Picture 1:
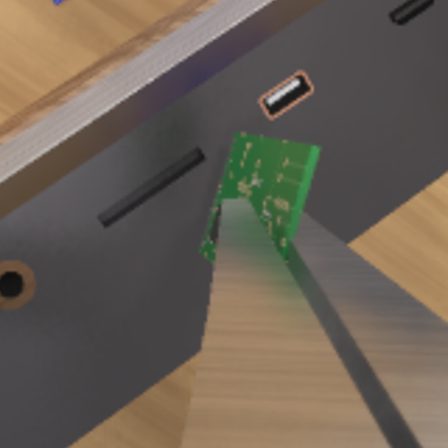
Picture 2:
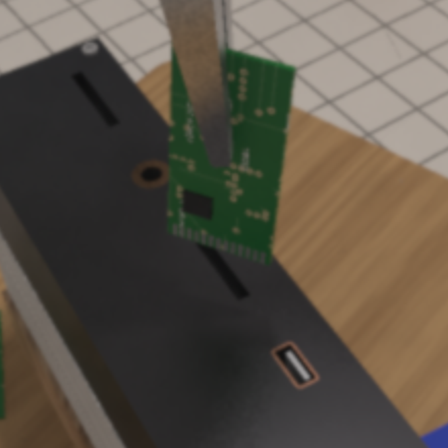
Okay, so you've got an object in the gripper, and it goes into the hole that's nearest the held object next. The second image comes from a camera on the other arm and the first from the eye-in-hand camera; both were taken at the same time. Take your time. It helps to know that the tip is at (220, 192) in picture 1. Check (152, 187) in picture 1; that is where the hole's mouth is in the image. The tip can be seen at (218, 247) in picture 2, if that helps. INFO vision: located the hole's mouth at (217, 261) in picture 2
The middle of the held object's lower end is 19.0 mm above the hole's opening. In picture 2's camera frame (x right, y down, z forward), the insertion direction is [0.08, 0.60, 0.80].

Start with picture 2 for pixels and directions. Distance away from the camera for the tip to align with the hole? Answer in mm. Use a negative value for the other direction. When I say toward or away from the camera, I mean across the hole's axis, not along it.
12.1
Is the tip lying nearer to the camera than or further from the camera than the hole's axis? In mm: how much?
nearer, 12.1 mm
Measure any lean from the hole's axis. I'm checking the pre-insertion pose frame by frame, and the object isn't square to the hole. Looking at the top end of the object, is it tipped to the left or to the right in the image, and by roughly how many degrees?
To the right, about 6°
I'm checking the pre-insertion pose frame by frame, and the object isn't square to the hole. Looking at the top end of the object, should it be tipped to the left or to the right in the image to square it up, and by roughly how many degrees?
To the left, about 6°
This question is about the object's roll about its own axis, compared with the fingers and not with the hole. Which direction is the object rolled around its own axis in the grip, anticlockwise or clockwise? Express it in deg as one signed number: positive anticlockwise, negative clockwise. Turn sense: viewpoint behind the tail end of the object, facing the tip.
-15
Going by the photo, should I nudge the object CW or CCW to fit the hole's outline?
Nudge it 39° CW.
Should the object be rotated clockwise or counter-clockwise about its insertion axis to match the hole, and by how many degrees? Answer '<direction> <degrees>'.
clockwise 39
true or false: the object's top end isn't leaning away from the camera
false
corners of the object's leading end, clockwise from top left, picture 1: (234, 131), (241, 134), (205, 253), (198, 250)
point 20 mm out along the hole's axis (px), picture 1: (169, 204)
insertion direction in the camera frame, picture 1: [-0.18, -0.02, 0.98]
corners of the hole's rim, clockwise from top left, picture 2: (185, 230), (197, 225), (250, 295), (238, 300)
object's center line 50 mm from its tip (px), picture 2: (230, 82)
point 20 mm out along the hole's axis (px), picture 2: (213, 210)
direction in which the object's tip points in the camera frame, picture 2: [-0.03, 0.64, 0.76]
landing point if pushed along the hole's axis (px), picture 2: (222, 295)
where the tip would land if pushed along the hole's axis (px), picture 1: (199, 176)
